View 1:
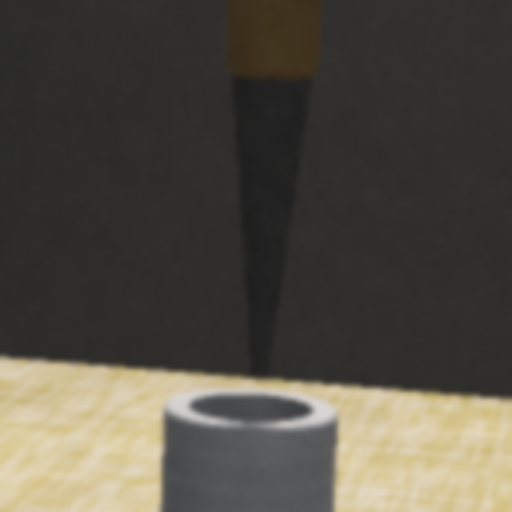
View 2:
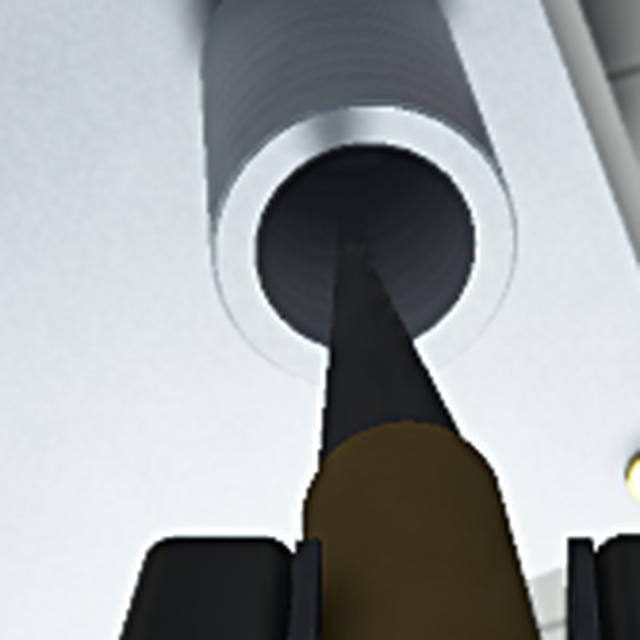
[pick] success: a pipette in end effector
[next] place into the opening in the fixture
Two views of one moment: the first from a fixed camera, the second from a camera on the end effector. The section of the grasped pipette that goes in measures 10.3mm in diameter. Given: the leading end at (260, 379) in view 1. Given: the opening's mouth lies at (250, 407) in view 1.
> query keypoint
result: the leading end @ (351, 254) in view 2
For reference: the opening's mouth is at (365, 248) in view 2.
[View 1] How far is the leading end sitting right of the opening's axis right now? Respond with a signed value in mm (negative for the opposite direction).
1.0

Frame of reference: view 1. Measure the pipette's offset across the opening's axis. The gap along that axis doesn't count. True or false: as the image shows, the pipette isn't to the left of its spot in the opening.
True

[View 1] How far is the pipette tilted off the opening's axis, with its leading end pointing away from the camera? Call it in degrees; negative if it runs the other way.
-1

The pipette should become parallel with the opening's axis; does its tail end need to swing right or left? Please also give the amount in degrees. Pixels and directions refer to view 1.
0°

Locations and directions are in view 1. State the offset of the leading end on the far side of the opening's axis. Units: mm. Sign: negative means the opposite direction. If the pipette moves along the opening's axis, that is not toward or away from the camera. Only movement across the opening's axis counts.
-1.4

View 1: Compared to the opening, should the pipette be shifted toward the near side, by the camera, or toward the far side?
Toward the far side, 1.4 mm.
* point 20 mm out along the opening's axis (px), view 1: (256, 254)
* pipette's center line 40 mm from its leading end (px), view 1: (272, 67)
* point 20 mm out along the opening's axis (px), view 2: (388, 356)
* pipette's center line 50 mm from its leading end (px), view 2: (419, 603)
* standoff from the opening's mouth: 4.1 mm
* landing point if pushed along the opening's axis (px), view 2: (347, 234)
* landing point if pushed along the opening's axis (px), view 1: (258, 410)

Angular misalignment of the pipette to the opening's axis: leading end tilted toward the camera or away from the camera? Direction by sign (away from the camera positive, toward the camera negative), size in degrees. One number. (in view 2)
-1
